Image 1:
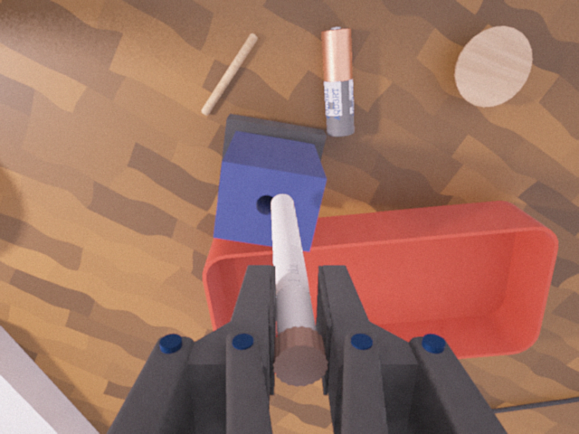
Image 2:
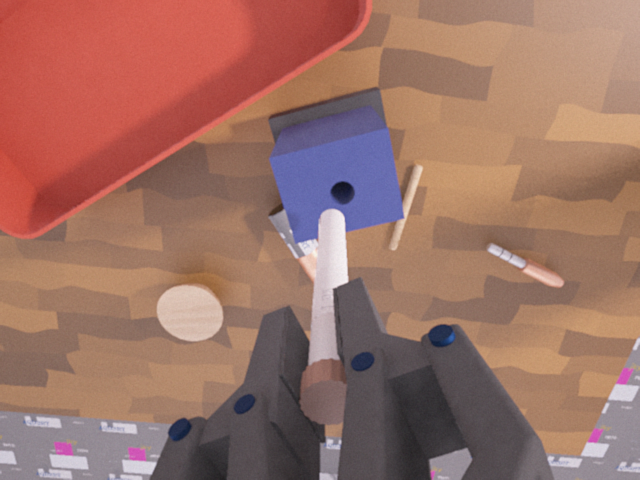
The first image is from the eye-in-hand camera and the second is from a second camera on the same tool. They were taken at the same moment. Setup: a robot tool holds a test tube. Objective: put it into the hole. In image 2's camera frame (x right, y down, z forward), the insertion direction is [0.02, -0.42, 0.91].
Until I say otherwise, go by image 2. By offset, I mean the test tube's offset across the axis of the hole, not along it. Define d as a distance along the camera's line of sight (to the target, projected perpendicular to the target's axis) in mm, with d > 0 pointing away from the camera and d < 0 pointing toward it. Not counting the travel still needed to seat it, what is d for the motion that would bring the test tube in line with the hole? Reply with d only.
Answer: -8
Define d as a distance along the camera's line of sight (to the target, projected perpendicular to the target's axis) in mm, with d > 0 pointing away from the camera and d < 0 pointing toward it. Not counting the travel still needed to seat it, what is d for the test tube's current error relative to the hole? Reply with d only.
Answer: 8
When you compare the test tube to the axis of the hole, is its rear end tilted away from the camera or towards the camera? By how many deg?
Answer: 0°
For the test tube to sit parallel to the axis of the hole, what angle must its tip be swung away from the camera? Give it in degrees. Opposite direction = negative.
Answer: 0
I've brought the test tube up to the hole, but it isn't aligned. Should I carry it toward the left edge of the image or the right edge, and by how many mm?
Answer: The right edge, 6 mm
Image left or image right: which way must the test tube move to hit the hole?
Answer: Image right
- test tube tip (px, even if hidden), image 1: (282, 203)
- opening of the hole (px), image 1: (266, 205)
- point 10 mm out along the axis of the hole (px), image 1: (266, 212)
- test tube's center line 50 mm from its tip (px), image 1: (288, 254)
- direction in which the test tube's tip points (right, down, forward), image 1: [-0.05, -0.41, 0.91]
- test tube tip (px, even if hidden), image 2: (331, 220)
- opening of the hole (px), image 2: (342, 193)
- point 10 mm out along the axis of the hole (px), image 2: (343, 200)
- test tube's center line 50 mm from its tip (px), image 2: (331, 276)
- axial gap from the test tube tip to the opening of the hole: 12 mm
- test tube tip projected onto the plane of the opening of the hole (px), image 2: (331, 210)
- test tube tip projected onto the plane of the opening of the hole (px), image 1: (282, 195)
